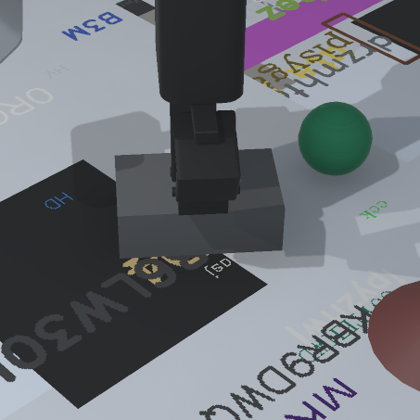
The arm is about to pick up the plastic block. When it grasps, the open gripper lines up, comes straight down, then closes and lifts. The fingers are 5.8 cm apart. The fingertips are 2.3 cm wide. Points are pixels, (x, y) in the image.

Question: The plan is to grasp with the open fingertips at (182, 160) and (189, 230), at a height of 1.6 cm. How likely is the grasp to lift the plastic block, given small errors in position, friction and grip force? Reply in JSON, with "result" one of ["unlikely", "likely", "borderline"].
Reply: {"result": "borderline"}
